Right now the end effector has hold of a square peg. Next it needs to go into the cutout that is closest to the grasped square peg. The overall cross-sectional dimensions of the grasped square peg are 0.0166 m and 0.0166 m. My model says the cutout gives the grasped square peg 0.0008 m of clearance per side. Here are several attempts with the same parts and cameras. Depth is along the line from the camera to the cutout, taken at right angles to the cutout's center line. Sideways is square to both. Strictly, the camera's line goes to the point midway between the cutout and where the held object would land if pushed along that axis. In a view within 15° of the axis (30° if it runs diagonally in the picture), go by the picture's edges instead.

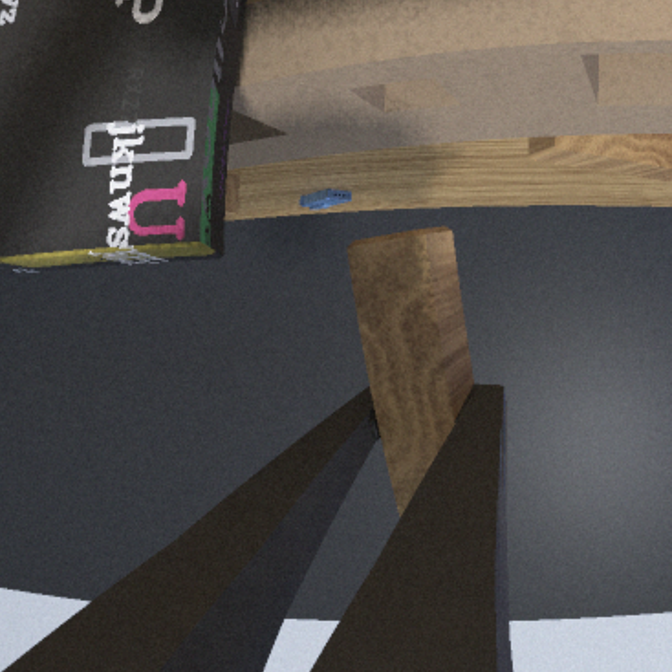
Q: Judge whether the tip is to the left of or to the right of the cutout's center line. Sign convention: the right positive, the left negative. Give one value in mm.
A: 0
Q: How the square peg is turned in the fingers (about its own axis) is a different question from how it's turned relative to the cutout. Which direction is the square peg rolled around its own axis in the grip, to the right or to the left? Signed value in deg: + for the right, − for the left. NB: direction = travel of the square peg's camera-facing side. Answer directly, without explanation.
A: 0.4
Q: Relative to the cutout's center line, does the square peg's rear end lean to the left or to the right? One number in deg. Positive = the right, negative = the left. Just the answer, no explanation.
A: 8.3
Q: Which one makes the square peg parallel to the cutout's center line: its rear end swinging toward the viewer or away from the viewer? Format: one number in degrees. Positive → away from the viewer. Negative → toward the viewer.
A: -5.9
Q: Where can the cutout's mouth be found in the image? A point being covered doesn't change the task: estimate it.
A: (406, 96)
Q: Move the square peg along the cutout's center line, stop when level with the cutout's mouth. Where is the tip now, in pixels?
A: (406, 96)
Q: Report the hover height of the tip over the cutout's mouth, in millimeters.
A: 28

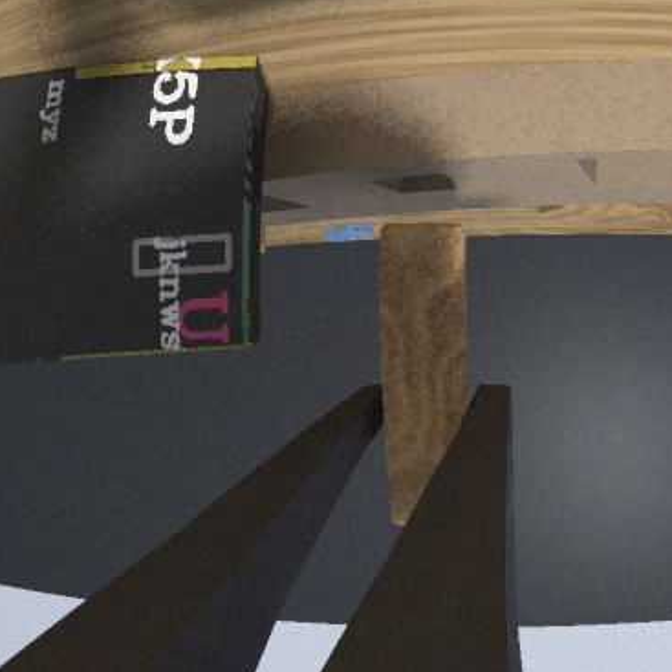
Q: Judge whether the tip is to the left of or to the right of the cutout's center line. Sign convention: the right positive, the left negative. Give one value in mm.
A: 1
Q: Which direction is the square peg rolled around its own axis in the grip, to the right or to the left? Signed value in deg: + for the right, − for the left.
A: 15.8
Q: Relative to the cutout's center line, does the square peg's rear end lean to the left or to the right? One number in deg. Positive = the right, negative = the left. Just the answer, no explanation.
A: 0.0
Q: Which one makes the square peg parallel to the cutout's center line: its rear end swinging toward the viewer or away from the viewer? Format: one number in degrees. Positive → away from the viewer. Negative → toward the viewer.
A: 0.0
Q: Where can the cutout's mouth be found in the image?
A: (420, 184)
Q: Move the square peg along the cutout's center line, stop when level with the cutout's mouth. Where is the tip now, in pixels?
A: (426, 173)
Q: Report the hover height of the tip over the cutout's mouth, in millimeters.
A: 11
